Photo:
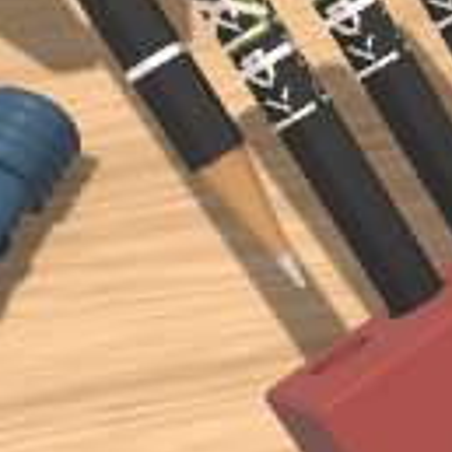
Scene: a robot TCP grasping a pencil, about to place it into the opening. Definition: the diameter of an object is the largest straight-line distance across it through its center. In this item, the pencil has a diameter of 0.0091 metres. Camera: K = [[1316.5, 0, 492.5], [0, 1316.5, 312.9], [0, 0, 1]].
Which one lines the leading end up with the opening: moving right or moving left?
left
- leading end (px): (303, 286)
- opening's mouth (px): (339, 355)
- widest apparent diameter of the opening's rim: 72 px
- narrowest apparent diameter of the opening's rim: 14 px
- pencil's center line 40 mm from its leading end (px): (140, 35)
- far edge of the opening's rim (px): (335, 349)
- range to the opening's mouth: 18.6 cm
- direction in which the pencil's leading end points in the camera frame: [0.51, 0.83, 0.23]
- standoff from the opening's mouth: 10.7 mm
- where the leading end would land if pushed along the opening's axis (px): (343, 349)
